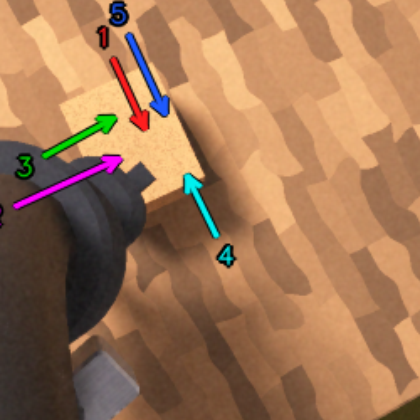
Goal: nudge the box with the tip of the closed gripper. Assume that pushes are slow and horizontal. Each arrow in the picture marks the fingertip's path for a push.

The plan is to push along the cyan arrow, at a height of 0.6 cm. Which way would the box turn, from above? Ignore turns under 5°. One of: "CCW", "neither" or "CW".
CCW

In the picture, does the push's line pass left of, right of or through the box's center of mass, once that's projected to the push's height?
Right of it

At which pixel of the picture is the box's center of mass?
[136, 149]

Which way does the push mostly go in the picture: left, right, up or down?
up
